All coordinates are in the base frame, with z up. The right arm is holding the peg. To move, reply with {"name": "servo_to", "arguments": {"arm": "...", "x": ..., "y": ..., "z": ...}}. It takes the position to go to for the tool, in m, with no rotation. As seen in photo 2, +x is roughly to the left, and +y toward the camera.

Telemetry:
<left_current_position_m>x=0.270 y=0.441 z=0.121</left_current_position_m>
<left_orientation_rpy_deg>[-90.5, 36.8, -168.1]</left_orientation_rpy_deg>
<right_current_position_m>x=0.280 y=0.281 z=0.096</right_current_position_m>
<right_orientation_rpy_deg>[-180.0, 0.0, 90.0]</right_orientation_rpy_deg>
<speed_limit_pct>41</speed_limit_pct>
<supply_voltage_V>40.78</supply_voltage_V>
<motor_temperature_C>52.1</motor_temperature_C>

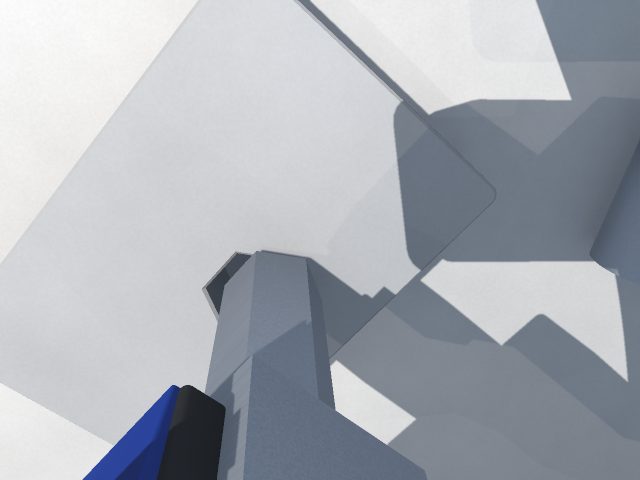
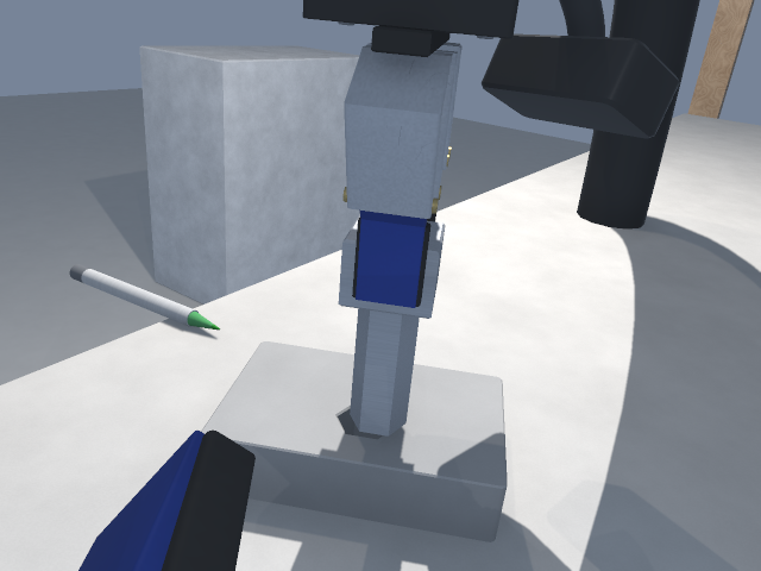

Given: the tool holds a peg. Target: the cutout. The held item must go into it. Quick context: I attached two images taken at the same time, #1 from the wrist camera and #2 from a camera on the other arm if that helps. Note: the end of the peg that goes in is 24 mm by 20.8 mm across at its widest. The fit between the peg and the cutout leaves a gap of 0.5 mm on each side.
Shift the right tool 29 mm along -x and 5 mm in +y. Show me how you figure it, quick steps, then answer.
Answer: Now at x=0.280 y=0.281 z=0.096
Move by x=-0.029 y=0.005 z=0.000
x: 0.280 - 0.029 = 0.251
y: 0.281 + 0.005 = 0.286
z: 0.096 + 0.000 = 0.096
So: {"name": "servo_to", "arguments": {"arm": "right", "x": 0.251, "y": 0.286, "z": 0.096}}
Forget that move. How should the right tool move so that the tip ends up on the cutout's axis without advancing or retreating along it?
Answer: {"name": "servo_to", "arguments": {"arm": "right", "x": 0.285, "y": 0.279, "z": 0.096}}
